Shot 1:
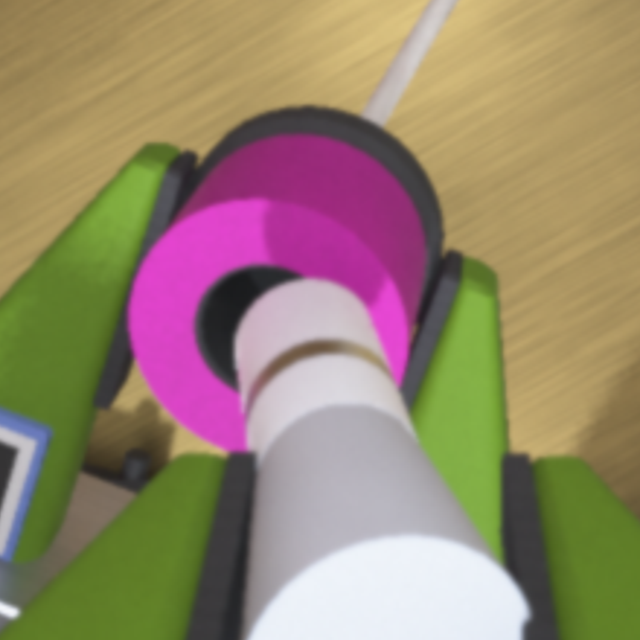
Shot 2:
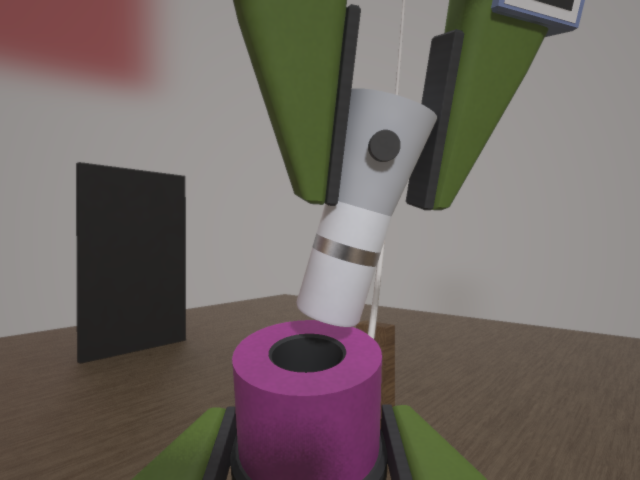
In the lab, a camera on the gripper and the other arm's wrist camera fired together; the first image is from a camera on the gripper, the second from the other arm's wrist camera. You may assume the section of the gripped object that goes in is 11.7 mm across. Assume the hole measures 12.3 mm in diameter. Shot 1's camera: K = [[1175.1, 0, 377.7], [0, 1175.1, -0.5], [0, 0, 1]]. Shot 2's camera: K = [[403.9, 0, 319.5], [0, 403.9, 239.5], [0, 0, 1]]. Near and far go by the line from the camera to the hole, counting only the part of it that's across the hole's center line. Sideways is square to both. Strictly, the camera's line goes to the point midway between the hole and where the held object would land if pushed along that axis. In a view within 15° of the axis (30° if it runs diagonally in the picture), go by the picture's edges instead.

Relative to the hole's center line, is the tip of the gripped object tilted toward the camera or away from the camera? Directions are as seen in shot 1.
away
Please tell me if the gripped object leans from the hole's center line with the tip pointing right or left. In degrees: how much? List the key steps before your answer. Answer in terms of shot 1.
Tip at [304, 341]
30 mm back along its center line: [366, 582]
If it were straight, that would be at [208, 589]
The difference has a component of 143.7 px right
At about 16.93 px/mm, that's 143.7 / 16.93 = 8.5 mm
Its rear end leans asin(8.5 / 30) = 16° that way, so its tip points left
Answer: 16° left
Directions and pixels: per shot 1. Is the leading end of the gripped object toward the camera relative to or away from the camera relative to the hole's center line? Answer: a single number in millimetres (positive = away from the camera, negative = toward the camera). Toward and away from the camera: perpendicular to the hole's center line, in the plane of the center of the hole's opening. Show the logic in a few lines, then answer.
Shot 1: tip at [304, 341], hole at [266, 333]
Shot 2: tip at [327, 313], hole at [307, 351]
Let g be the gap along the axis, d the offset away from shot 1's camera, and s the offset to the right in shot 1
s ≈ 3.3 mm
In shot 1 it looks -0.7 mm out along the axis: 0.51 g + 0.86 d - 0.03 s = -0.7
In shot 2 it looks 6.4 mm out along the axis: 0.88 g - 0.48 d - 0.04 s = 6.4
Solving: g = 5.3 mm, d = -3.9 mm
Answer: -3.9
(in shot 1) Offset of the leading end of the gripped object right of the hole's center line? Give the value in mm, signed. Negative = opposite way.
3.3
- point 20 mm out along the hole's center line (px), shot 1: [205, 466]
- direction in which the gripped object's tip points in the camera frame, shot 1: [-0.18, -0.20, 0.96]
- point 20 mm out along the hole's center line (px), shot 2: [305, 238]
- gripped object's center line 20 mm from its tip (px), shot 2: [359, 205]
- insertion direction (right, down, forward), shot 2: [0.01, 0.97, 0.23]
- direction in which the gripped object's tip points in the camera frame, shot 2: [-0.28, 0.95, 0.11]
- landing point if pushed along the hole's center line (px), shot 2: [327, 340]
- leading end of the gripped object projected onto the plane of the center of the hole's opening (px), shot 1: [316, 312]
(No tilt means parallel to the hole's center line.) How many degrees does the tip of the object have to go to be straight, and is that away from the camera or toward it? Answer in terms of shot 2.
7°, away from the camera
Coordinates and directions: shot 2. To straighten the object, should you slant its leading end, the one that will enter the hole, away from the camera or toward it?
away
